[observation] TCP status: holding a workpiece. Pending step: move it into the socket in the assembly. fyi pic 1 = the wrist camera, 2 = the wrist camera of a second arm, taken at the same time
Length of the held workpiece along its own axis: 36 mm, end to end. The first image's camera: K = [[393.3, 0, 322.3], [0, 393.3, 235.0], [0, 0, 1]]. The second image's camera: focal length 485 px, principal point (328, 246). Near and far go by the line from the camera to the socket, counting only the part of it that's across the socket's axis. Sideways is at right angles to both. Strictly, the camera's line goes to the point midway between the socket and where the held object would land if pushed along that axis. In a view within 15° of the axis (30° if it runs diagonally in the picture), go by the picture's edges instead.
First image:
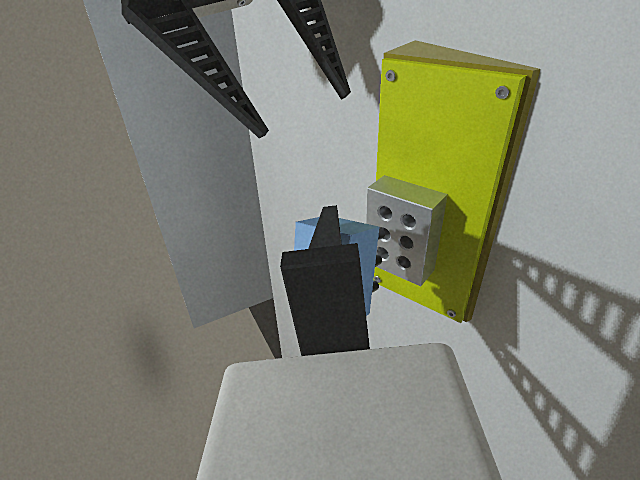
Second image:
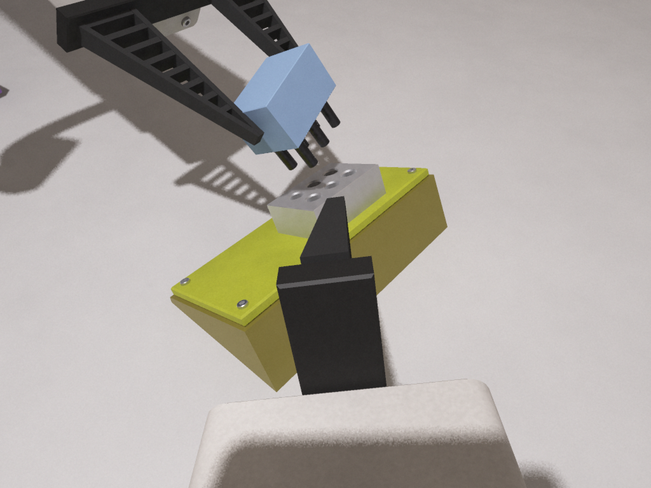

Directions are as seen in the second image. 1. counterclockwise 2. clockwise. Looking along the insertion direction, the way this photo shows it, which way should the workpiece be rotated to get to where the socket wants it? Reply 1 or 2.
2
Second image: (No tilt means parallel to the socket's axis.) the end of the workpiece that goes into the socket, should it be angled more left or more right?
left
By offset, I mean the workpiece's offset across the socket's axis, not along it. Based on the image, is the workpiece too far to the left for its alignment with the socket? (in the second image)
No
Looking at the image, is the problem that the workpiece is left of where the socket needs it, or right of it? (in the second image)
It's right of it.
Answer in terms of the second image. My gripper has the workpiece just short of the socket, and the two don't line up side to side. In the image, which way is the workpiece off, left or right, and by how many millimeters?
Right, 2.3 mm
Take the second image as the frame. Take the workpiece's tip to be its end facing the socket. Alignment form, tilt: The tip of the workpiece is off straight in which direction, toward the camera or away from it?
The tip is off straight by 13° away from the camera.
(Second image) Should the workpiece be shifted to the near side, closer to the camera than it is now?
No
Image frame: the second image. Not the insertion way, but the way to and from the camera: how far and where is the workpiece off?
2.9 mm too close to the camera
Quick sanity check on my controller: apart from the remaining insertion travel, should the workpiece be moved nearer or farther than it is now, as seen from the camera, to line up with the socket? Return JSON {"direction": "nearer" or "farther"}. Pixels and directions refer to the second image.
{"direction": "farther"}
